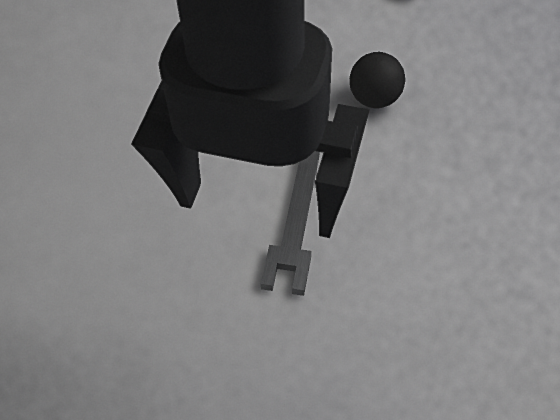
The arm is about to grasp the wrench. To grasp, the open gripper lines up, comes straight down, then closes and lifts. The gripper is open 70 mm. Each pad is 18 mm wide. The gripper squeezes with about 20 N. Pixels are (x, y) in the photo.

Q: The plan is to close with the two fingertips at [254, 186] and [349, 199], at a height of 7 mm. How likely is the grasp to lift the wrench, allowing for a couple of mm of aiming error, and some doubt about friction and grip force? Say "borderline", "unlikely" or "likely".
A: borderline
